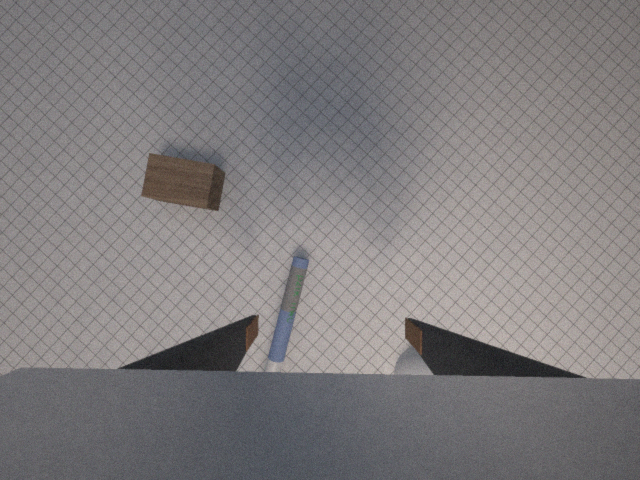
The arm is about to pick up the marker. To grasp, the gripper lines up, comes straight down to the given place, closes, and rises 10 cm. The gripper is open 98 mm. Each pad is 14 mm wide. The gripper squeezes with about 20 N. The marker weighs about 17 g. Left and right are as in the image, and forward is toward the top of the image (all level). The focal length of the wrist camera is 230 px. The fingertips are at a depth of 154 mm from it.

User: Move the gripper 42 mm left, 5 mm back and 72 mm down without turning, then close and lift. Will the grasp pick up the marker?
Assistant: Yes.

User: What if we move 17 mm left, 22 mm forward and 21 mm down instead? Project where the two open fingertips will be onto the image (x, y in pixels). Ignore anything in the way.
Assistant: (244, 286) and (372, 288)

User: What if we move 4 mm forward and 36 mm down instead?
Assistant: (270, 304) and (388, 306)

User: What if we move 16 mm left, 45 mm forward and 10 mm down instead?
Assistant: (239, 257) and (376, 259)

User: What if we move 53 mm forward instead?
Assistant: (259, 244) and (404, 247)
